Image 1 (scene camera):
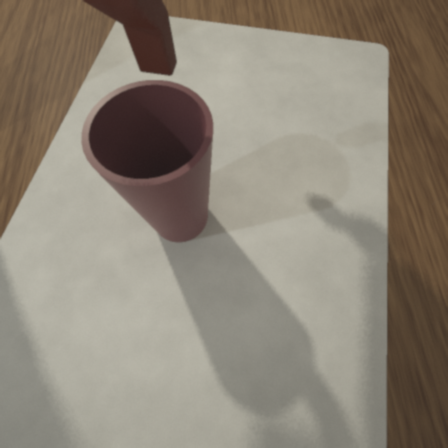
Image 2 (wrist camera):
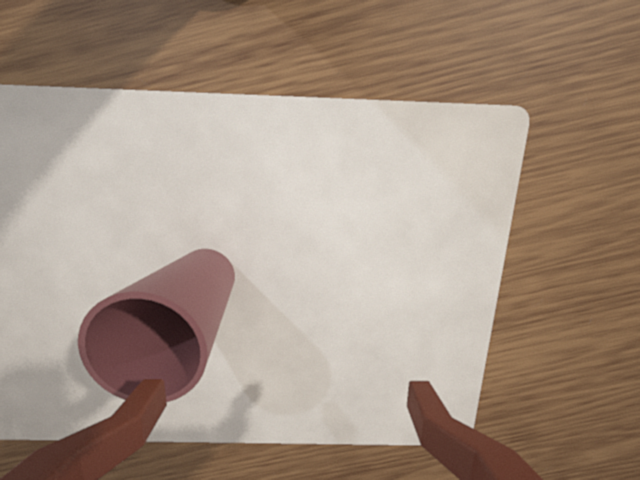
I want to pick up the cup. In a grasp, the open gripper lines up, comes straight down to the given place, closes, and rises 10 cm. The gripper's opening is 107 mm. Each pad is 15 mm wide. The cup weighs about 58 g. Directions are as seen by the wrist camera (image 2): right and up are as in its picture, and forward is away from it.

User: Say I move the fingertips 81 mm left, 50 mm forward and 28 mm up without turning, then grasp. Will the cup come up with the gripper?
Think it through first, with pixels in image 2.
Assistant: Open fingertips: (65, 307) and (248, 309)
Their height above the table: 71 mm
Way in: clear.
The fingers overlap it by 34 mm from their tips.
Width at the pads: 59 mm
Once gripped, the pads press on it about 5° from head-on.
Weight: about 58 g
Center of mass: (183, 303), 6 mm horizontally from the middle of where it's gripped
The pads can hold that.
Answer: Yes

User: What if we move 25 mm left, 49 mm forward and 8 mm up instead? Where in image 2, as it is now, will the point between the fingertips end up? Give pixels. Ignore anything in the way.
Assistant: (253, 342)

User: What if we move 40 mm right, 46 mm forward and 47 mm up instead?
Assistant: (364, 276)
